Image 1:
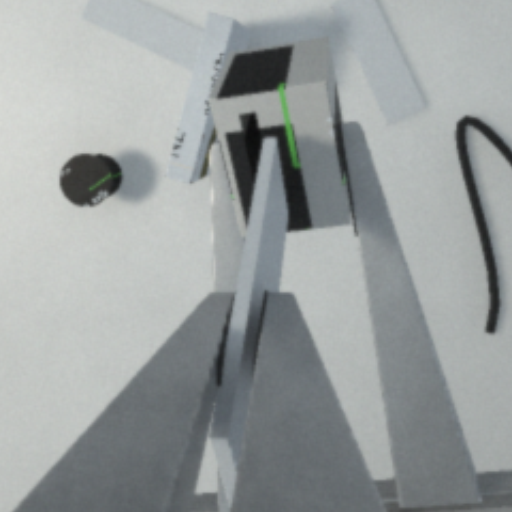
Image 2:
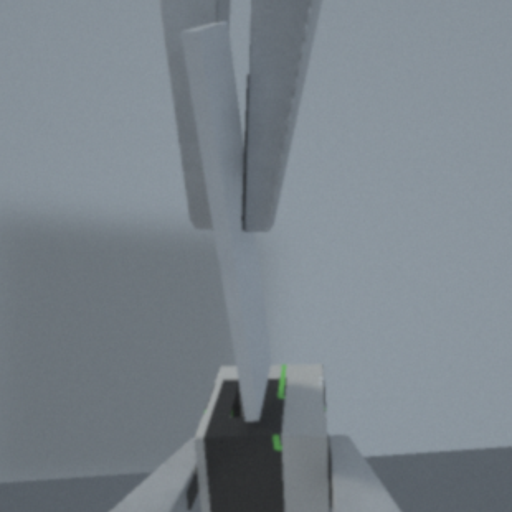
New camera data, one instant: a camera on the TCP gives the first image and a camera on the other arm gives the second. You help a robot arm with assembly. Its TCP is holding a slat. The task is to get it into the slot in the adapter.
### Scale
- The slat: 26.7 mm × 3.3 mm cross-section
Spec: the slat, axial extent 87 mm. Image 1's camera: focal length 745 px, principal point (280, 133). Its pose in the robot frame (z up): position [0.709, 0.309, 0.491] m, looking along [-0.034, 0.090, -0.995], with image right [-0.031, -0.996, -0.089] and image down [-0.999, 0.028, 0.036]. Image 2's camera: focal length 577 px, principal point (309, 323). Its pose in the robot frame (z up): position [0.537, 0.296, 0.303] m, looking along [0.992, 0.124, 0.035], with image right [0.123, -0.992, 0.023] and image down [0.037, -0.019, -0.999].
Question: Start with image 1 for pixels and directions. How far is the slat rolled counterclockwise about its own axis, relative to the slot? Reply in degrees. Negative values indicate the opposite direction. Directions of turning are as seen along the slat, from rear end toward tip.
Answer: -4
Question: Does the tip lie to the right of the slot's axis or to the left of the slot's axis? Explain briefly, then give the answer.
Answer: Tip at (276, 177), slot at (257, 160)
Gap along the axis ≈ 3.2 mm
Pushed straight in, it lands at (277, 172)
Its miss has a component of 22.0 px right
Scale that way ≈ 3.64 px/mm
Offset = 22.0 / 3.64 = 6.0 mm
So: right
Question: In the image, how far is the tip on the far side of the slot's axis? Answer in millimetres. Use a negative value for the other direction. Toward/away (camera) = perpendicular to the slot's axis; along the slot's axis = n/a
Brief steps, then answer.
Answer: Image 1: tip at (276, 177), slot at (257, 160)
Image 2: tip at (259, 389), slot at (244, 392)
Let g be the gap along the axis, d the offset away from image 1's camera, and s the offset to the right in image 1
s ≈ 6.0 mm
In image 1 it looks 3.5 mm out along the axis: 0.44 g + 0.9 d - 0.03 s = 3.5
In image 2 it looks 0.6 mm out along the axis: 0.9 g - 0.38 d - 0.21 s = 0.6
Solving: g = 3.1 mm, d = 2.6 mm
So: 2.6
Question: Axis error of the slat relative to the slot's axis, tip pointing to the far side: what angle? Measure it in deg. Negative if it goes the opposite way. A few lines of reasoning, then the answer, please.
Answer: If it were straight, the slat would be seen about 27° from end-on
It's seen about 38° from end-on
Its rear end leans 38 - 27 = 11° to the far side, so its tip points to the near side
So: -11
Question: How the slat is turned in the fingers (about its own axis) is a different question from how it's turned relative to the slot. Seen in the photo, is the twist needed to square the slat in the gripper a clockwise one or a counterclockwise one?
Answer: It's a clockwise twist.
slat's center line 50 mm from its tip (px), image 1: (255, 319)
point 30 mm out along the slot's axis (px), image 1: (244, 214)
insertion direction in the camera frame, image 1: [0.07, -0.40, 0.91]
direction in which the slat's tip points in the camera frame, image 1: [0.09, -0.57, 0.82]
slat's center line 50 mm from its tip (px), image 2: (233, 210)
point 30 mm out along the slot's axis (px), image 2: (237, 289)
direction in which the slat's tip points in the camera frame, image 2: [0.07, 0.86, 0.50]
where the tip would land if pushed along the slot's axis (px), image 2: (260, 399)
